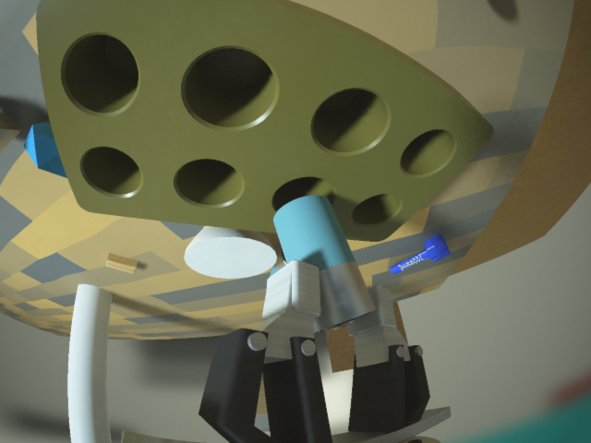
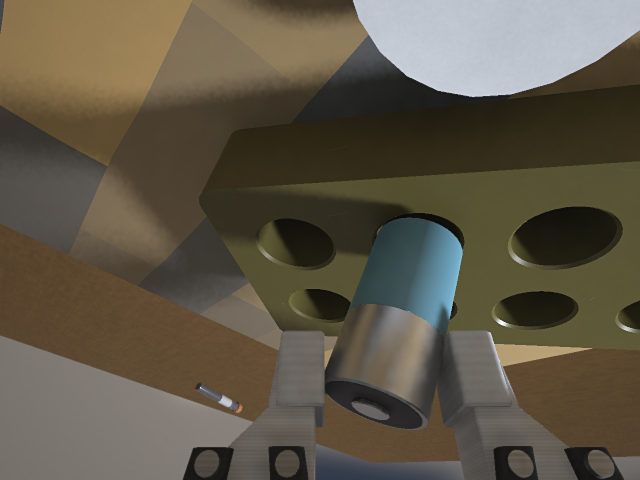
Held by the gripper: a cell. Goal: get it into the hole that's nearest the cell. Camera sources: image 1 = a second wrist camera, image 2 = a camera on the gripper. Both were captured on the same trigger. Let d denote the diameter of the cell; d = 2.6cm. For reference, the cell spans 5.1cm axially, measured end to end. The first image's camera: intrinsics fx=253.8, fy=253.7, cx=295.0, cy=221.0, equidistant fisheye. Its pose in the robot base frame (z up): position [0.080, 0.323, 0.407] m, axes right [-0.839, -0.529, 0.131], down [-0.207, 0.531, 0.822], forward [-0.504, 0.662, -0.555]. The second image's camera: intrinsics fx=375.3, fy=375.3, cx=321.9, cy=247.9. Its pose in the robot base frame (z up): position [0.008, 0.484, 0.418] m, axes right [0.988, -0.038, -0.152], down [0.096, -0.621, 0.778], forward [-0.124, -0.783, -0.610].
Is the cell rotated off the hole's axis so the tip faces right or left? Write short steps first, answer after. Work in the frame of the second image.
Tip at x=418, y=247
50 mm back along its center line: x=371, y=406
If it were straight, that would be at x=418, y=418
The difference has a component of 47.4 px left
At about 4.45 px/mm, that's 47.4 / 4.45 = 10.7 mm
Its back end leans asin(10.7 / 50) = 12° that way, so its tip points right
Answer: right
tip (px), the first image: x=301, y=212
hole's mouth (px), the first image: x=304, y=199
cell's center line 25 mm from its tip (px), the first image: x=321, y=264
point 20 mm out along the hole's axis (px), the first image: x=312, y=239
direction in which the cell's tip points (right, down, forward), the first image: [-0.31, -0.85, 0.44]
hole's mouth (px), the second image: x=416, y=244
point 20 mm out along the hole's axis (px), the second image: x=416, y=297
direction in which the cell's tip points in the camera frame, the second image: [0.36, -0.74, 0.57]
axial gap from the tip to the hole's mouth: 4.2 mm
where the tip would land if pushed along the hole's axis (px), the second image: x=418, y=236
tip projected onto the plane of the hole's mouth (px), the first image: x=300, y=204
